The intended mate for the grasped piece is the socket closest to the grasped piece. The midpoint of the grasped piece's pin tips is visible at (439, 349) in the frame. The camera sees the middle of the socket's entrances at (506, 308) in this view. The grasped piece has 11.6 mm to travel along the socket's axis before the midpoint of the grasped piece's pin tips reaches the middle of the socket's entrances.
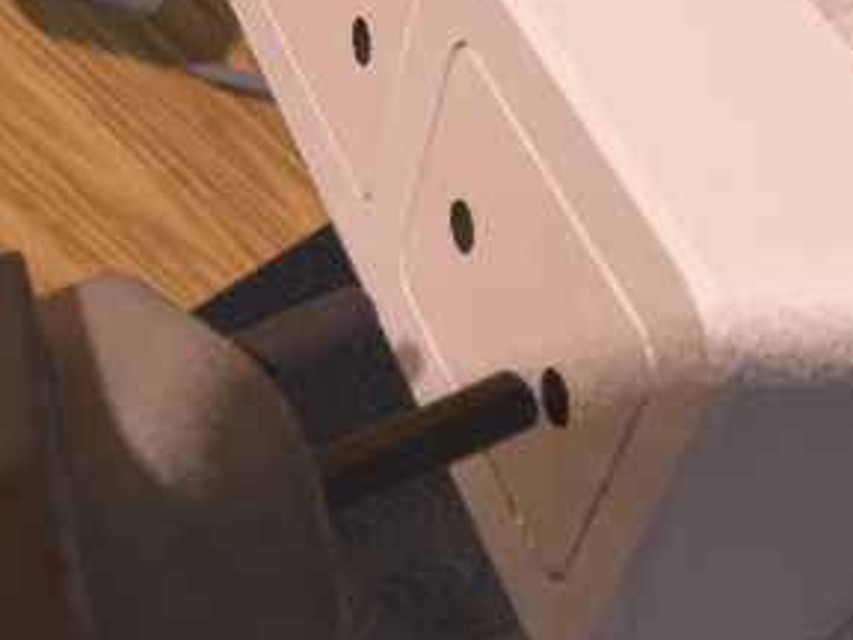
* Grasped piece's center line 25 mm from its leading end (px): (133, 483)
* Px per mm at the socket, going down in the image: 12.3
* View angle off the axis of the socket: 66°
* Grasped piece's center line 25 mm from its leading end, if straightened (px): (102, 400)
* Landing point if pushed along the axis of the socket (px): (590, 326)
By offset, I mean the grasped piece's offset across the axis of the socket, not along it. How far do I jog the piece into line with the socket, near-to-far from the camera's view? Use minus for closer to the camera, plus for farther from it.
+13.6 mm
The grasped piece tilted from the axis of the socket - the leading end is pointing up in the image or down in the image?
Up
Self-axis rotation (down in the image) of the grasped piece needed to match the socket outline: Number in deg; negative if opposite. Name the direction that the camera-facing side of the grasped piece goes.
26
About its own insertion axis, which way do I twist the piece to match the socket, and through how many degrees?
Clockwise, through 26 degrees.
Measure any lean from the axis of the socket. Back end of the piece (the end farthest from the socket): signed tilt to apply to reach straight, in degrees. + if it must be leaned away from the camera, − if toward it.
6°
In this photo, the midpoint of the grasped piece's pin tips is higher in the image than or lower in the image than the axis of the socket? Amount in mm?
Lower, 2.4 mm
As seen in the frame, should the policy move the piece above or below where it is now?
Above
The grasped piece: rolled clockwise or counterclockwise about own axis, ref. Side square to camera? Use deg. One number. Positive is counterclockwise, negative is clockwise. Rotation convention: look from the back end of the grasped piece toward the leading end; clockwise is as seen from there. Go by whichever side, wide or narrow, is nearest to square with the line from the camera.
-32
